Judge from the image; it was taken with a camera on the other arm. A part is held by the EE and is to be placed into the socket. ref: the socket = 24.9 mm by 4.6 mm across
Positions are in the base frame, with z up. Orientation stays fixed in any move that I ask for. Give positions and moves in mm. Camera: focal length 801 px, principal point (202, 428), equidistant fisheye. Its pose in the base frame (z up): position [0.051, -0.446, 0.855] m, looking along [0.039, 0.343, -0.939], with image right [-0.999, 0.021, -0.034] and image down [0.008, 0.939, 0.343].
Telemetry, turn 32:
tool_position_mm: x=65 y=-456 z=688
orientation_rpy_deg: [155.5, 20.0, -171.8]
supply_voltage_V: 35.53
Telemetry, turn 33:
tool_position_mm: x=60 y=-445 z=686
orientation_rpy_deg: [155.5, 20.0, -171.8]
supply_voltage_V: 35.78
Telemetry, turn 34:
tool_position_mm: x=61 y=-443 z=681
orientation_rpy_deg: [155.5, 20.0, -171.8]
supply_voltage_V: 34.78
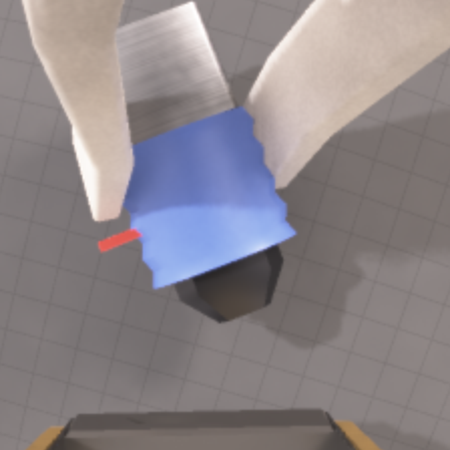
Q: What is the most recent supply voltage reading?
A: 34.78 V
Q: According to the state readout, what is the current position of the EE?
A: x=61 y=-443 z=681
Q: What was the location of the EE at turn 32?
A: x=65 y=-456 z=688
